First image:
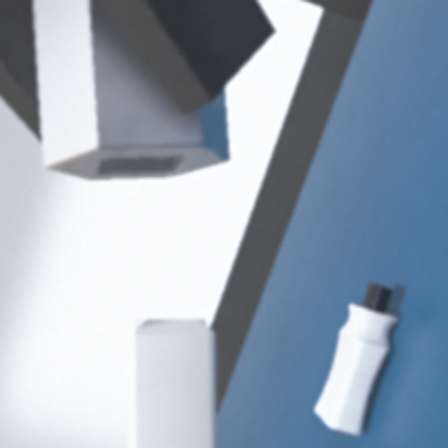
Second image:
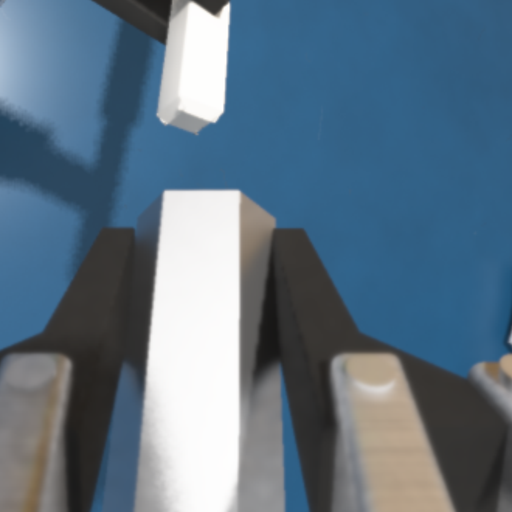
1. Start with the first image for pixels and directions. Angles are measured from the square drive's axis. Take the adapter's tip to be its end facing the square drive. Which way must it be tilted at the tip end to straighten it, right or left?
left
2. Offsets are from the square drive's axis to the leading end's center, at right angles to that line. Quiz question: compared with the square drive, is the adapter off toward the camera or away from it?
Away from it
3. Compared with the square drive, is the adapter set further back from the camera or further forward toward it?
Further back
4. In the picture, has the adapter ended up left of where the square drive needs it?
Yes
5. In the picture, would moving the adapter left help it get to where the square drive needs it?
No
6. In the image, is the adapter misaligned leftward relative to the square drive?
Yes
